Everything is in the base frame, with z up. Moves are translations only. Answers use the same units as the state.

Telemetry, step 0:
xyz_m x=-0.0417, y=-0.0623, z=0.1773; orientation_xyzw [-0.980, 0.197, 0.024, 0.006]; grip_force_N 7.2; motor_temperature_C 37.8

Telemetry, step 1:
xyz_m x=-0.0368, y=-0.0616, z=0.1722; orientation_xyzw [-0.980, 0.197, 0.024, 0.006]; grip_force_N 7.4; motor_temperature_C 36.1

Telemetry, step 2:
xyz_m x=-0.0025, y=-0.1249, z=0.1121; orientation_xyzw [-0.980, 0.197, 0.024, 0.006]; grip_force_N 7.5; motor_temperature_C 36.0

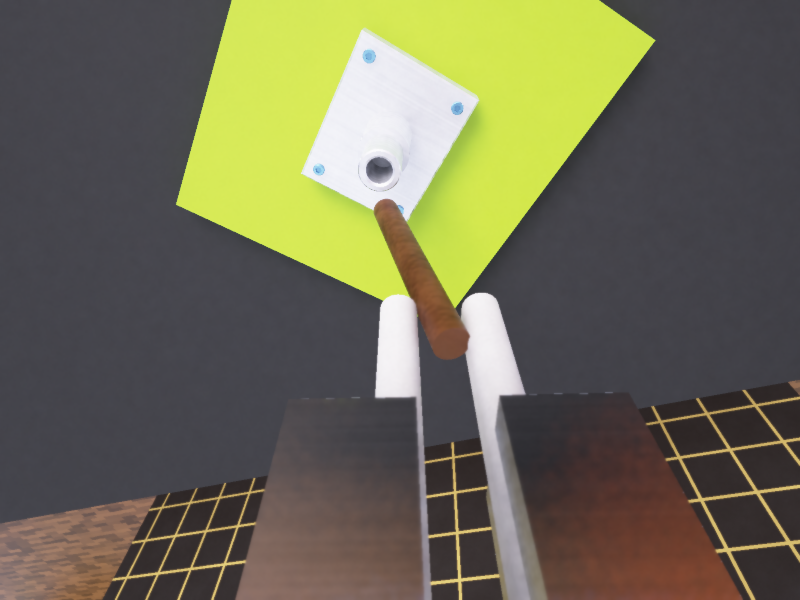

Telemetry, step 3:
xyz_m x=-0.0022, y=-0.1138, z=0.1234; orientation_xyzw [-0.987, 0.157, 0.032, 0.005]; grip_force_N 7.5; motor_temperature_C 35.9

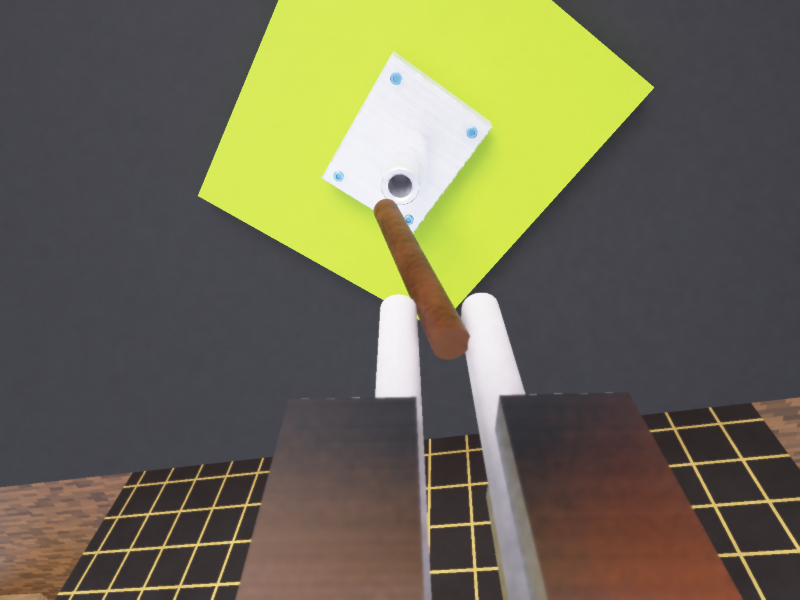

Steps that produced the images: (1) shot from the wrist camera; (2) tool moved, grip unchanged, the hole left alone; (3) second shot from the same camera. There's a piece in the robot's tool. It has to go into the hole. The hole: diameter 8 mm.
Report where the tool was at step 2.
x=-0.0025, y=-0.1249, z=0.1121
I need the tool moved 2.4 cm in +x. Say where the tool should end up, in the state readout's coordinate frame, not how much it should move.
x=0.0218, y=-0.1138, z=0.1234
